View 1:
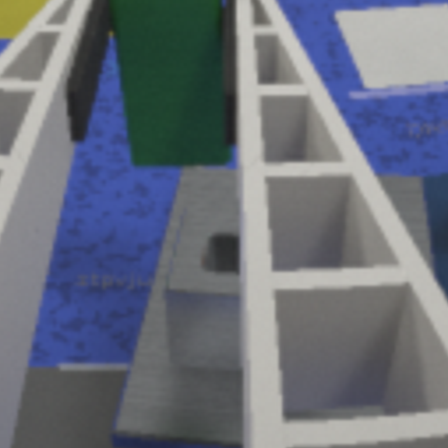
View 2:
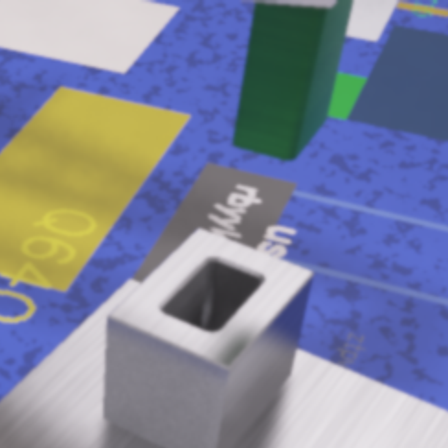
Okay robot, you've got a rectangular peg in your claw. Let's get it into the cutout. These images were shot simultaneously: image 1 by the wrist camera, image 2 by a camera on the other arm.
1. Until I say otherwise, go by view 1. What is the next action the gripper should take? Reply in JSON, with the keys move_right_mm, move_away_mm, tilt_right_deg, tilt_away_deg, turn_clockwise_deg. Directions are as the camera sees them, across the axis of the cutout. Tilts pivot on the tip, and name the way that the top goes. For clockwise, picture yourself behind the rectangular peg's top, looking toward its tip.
{"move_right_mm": 14.3, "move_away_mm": -3.6, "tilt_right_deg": 3, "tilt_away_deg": 0, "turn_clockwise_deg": 7}
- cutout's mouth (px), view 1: (253, 253)
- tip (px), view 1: (182, 149)
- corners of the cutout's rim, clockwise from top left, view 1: (209, 231), (301, 237), (299, 275), (202, 269)
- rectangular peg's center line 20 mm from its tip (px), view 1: (173, 64)
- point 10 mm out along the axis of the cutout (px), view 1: (254, 220)
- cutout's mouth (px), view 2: (212, 292)
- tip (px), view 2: (280, 130)
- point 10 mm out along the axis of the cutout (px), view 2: (219, 247)
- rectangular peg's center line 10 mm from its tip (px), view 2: (291, 73)
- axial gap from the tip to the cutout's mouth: 26.2 mm
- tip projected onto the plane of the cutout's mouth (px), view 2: (258, 257)
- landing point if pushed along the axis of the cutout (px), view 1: (185, 242)
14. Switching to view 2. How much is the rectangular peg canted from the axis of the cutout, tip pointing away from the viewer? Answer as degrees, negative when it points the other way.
-3
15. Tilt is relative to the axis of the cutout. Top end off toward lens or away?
away
